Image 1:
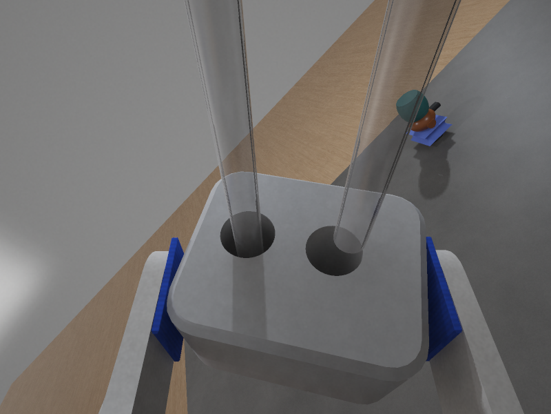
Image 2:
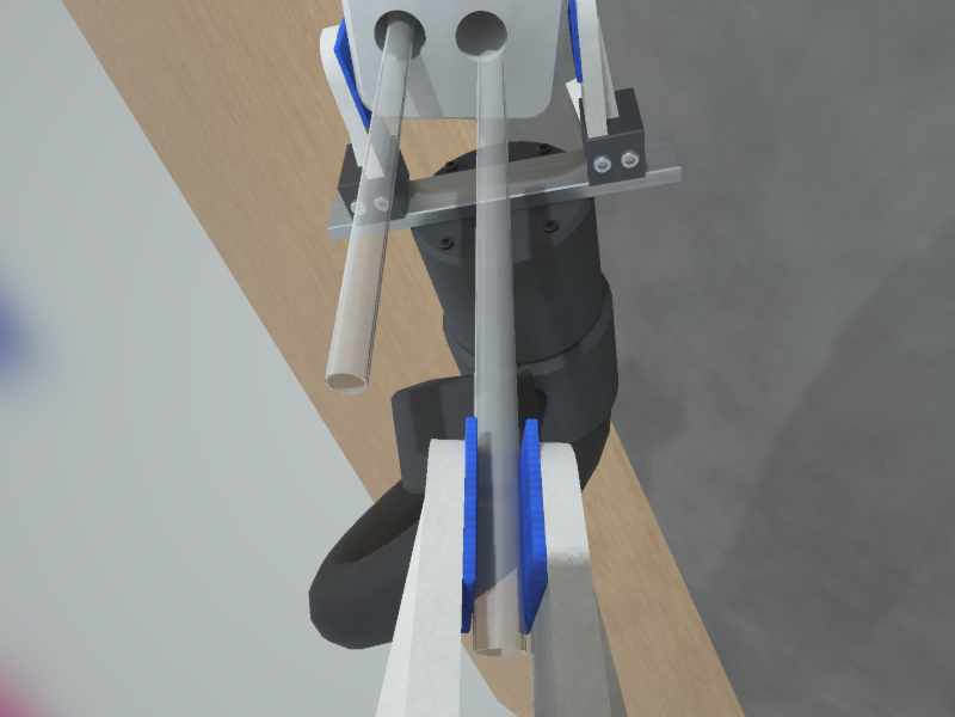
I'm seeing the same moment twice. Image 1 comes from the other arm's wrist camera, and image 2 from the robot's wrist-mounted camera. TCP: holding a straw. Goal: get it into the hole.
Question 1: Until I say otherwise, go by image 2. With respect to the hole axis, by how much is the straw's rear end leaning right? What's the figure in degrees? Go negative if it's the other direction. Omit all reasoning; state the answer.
0
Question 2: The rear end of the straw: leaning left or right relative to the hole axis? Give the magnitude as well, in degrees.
0°
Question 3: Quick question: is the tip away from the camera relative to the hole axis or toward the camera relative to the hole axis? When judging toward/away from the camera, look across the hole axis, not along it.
Away
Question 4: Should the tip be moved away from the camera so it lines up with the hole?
No
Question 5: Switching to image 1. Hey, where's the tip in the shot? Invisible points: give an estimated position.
(350, 238)
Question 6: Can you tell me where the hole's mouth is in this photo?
(334, 249)
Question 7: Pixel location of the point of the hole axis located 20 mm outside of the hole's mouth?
(346, 195)
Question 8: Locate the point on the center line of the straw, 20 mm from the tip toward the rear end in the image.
(369, 174)
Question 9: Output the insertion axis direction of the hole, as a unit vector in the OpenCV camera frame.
[0.02, 0.59, 0.80]
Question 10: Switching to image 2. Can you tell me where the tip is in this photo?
(491, 63)
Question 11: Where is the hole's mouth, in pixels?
(481, 37)
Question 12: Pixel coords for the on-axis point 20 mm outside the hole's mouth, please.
(480, 83)
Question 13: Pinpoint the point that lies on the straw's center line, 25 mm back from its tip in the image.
(492, 125)
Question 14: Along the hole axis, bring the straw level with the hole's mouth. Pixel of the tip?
(491, 44)
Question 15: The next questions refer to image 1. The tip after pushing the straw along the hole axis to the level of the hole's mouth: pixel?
(344, 258)
